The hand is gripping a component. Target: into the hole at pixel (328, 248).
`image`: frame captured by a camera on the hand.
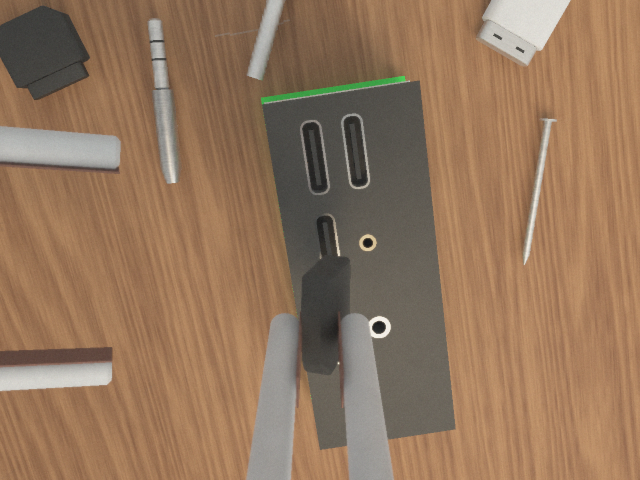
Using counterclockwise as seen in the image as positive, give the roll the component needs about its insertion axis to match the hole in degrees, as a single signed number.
9
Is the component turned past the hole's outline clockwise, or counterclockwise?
clockwise
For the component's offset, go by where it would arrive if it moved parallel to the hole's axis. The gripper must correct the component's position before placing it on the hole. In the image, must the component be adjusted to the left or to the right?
To the left
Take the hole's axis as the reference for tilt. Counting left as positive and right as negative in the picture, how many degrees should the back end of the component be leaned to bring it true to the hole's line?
-21°
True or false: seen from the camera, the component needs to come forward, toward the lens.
True
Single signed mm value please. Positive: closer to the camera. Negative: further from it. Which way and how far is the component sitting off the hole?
-9
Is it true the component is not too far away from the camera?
No
